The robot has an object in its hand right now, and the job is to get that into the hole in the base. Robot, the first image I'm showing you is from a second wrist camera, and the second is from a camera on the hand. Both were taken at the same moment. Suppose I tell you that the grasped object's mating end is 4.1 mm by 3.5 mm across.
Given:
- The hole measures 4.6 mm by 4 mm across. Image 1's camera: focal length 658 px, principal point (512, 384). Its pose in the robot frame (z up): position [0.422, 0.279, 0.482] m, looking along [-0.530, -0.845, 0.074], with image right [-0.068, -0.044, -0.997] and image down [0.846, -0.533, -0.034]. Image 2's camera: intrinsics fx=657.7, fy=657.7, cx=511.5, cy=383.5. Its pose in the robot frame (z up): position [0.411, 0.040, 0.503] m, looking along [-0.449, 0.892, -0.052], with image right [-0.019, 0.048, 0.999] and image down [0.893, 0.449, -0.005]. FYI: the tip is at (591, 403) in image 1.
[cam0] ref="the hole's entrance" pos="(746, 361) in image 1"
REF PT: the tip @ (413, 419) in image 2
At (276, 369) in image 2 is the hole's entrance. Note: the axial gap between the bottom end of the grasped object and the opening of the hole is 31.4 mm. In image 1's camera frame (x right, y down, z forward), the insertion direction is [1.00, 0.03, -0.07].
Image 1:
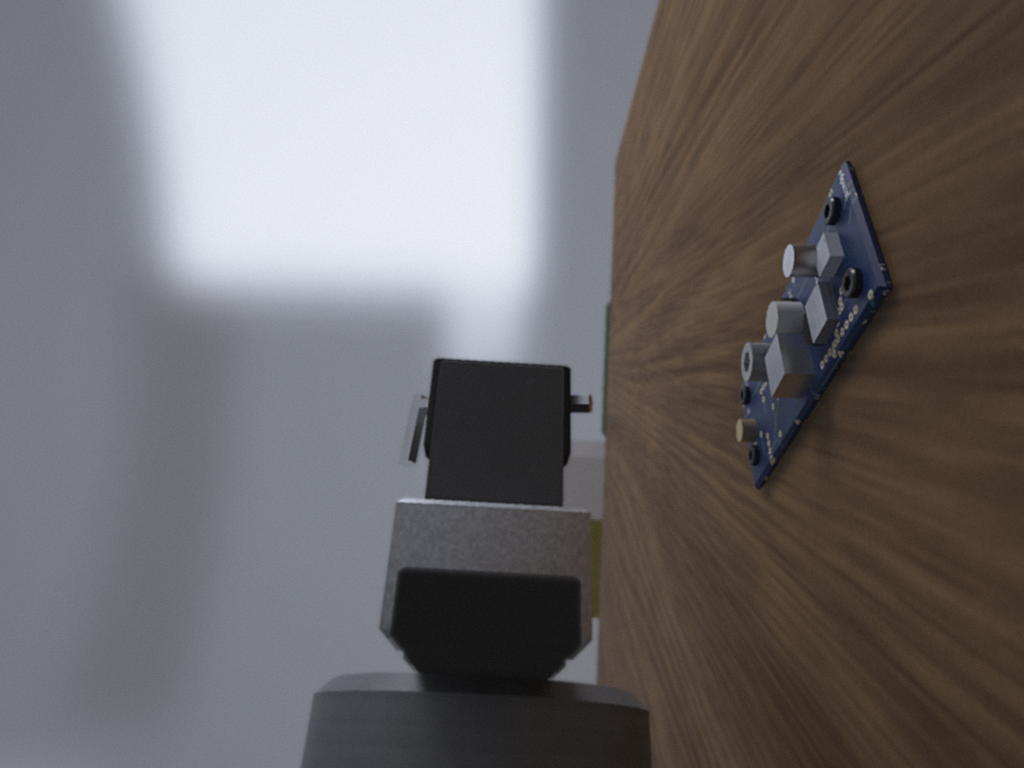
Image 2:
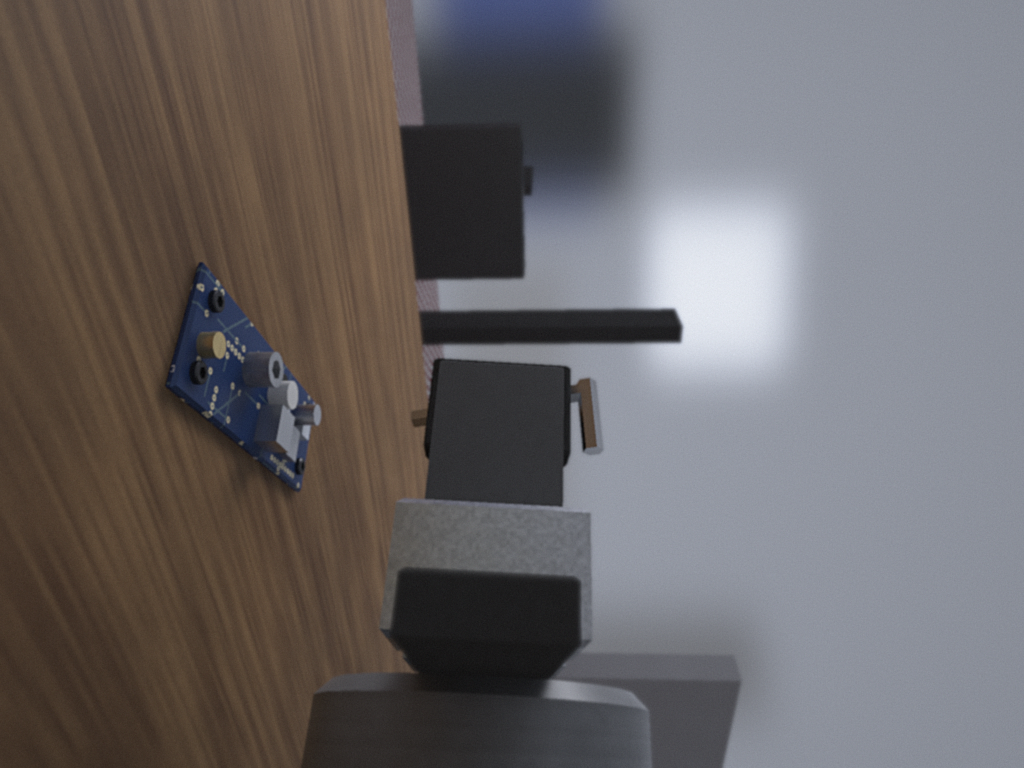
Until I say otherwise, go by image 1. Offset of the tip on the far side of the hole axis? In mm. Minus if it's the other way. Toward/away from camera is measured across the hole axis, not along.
-6.9

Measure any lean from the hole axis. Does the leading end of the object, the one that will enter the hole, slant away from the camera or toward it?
toward

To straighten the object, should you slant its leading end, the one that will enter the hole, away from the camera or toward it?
away

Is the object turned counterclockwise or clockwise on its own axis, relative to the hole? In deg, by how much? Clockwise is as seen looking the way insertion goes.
4° clockwise

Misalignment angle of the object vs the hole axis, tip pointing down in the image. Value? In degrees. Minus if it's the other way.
-4

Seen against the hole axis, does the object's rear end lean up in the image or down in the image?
down
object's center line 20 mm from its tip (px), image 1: (494, 405)
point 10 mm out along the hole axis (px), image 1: (696, 360)
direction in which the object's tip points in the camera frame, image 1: [0.96, -0.03, -0.29]
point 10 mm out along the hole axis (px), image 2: (321, 369)
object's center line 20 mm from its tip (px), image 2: (504, 404)
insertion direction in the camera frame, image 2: [-1.00, 0.00, 0.05]
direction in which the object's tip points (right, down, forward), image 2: [-0.96, 0.16, 0.22]
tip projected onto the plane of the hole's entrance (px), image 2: (268, 419)
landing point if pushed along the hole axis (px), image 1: (755, 409)

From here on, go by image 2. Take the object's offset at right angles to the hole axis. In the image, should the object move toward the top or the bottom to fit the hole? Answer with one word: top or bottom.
top

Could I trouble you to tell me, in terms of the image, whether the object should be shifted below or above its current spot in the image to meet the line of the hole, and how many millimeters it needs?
Above, 10.8 mm
